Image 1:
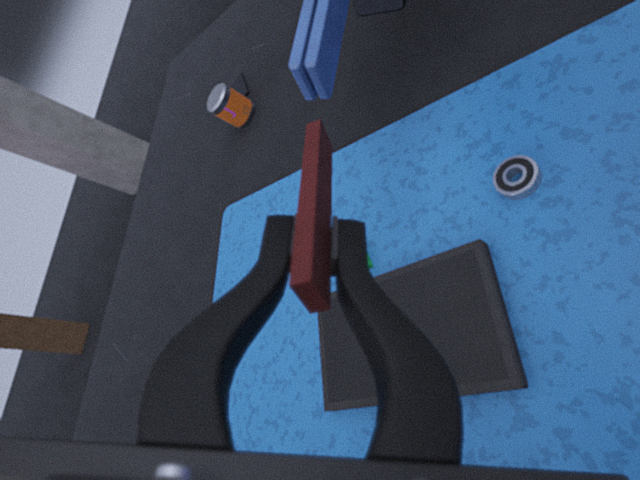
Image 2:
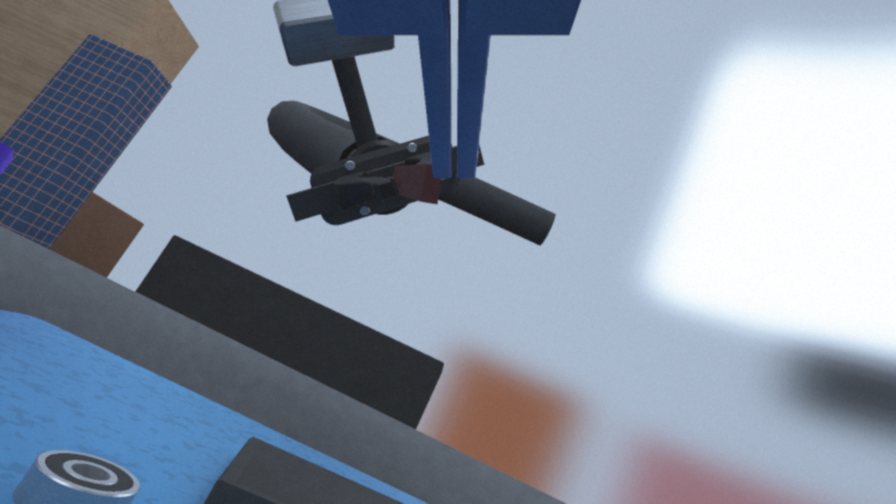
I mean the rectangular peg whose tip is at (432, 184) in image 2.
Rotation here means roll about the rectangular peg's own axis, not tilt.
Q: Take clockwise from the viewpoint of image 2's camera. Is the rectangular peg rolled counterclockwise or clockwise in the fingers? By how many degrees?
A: 26 degrees clockwise
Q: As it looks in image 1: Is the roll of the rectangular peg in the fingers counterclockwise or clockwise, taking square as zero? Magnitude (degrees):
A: 26 degrees counterclockwise
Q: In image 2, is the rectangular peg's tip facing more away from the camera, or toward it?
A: toward
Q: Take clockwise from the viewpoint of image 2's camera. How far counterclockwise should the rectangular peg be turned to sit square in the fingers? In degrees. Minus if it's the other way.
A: +26
